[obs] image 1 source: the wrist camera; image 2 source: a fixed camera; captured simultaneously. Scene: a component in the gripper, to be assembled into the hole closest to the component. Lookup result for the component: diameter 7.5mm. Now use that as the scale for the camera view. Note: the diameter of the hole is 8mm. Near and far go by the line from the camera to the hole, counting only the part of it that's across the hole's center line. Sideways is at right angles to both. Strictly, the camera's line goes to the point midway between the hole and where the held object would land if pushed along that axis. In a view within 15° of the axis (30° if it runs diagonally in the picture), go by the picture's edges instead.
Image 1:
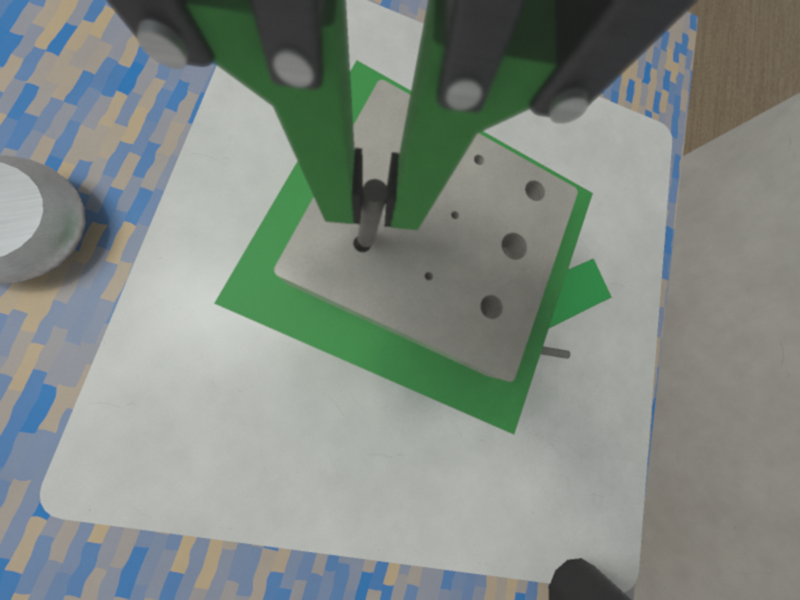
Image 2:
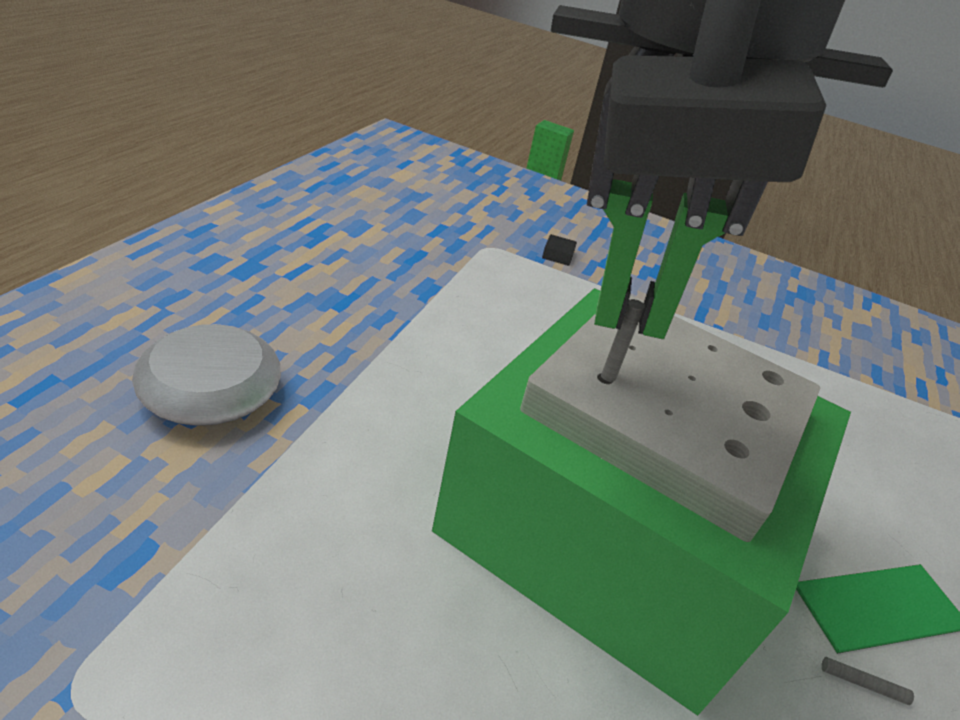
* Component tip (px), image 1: (366, 238)
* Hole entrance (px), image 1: (362, 243)
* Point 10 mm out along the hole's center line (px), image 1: (363, 235)
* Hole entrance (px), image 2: (605, 378)
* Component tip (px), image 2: (608, 376)
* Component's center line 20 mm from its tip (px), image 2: (621, 343)
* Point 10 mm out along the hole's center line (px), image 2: (611, 362)
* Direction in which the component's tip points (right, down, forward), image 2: [-0.16, 0.76, 0.63]
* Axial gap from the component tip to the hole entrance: 0.1 mm
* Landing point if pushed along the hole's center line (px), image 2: (608, 376)
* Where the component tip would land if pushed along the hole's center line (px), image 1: (366, 239)

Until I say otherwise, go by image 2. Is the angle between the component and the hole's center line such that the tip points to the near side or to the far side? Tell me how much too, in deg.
0°

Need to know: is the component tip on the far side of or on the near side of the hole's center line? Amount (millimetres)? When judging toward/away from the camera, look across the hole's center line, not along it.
2.5 mm to the far side

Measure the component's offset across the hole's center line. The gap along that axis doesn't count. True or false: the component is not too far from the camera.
False

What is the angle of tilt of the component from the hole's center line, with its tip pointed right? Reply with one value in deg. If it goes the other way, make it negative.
0
